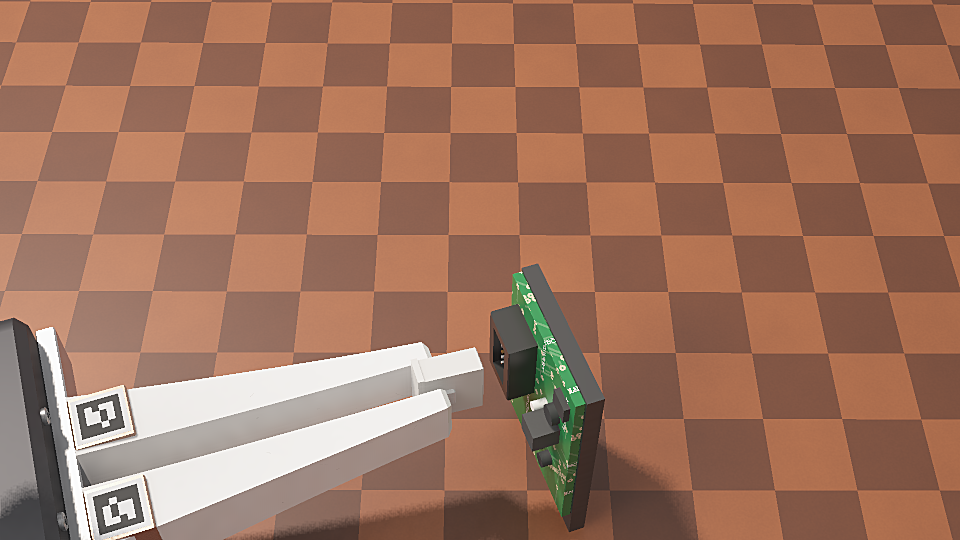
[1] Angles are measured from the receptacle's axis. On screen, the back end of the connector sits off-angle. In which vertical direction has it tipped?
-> Up
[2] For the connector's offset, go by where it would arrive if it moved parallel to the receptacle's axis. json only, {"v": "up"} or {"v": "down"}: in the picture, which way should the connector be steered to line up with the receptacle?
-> {"v": "up"}
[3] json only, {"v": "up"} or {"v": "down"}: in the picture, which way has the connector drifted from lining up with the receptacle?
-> {"v": "down"}
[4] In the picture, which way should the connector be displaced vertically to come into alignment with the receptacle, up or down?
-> Up
